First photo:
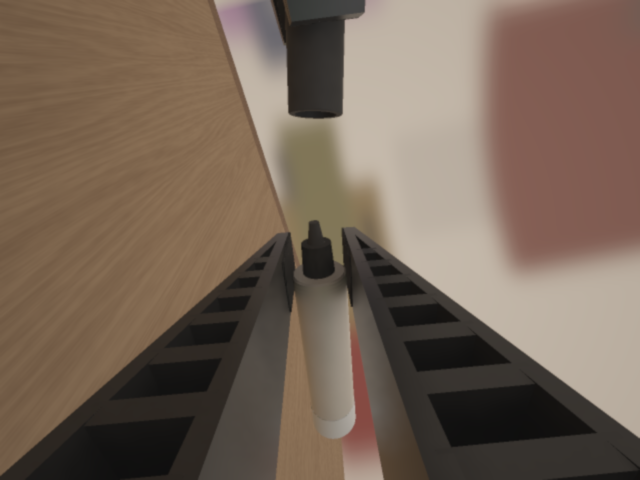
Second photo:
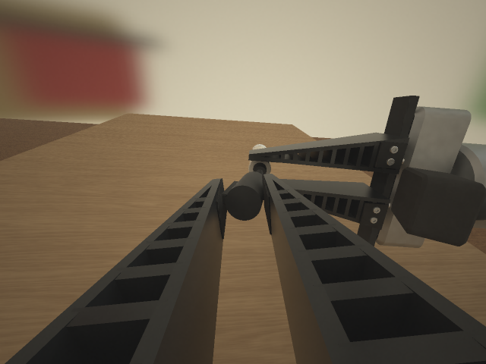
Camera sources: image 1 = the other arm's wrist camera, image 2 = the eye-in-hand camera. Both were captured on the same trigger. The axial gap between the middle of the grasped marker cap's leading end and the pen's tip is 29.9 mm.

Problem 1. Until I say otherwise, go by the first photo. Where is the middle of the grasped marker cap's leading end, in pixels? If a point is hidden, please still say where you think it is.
(315, 114)
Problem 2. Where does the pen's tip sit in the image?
(313, 221)
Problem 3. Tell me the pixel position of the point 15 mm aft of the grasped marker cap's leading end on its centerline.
(315, 52)
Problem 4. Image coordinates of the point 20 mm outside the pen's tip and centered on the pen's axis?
(306, 153)
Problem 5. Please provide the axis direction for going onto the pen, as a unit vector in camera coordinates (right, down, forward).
[0.08, 0.92, 0.38]
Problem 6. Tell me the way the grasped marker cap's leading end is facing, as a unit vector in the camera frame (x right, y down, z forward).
[-0.01, 0.96, 0.27]
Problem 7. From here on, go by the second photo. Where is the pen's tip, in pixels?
(259, 175)
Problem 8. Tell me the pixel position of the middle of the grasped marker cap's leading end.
(253, 184)
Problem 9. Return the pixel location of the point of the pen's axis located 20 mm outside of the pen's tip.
(259, 184)
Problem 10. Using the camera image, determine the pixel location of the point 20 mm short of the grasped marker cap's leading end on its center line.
(248, 194)
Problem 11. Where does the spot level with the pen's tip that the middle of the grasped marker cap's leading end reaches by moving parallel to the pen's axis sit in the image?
(254, 170)
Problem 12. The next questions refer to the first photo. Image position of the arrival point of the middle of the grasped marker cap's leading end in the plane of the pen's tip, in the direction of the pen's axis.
(324, 217)
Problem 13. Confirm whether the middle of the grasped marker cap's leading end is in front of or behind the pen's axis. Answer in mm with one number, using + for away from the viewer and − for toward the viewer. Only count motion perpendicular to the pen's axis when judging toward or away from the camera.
3.7
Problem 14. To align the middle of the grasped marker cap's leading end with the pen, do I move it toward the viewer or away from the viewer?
toward
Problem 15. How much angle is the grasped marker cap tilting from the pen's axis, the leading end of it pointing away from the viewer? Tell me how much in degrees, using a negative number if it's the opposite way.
-7
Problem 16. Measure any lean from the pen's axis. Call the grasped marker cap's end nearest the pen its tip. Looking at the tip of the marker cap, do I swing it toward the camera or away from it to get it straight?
Away
